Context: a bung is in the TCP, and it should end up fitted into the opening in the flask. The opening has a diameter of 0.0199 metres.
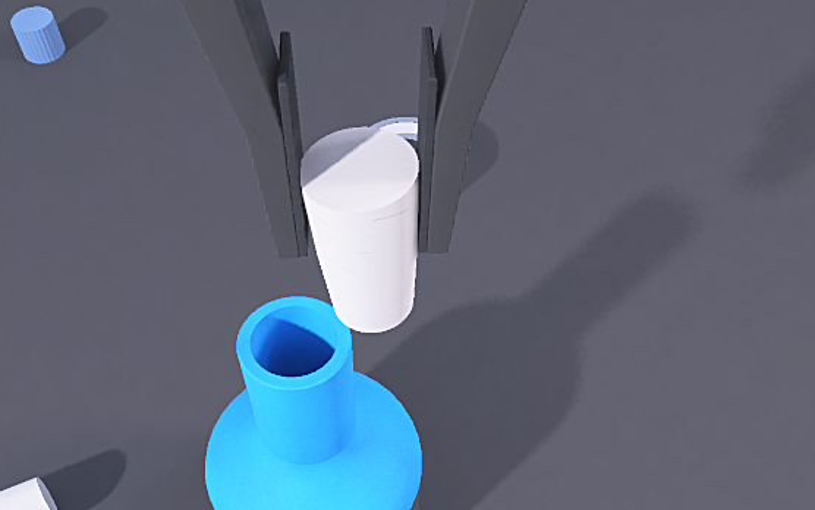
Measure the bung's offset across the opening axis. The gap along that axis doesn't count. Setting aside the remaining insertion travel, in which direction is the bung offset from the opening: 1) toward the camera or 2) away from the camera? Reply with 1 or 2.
1
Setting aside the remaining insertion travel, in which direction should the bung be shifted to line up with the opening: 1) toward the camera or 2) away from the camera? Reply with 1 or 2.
2
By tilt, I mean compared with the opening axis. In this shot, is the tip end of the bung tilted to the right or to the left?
It's tilted to the right.
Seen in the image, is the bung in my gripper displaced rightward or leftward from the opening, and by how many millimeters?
Rightward, 18 mm
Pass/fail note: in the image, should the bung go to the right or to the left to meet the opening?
To the left
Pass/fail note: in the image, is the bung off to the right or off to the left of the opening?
Off to the right
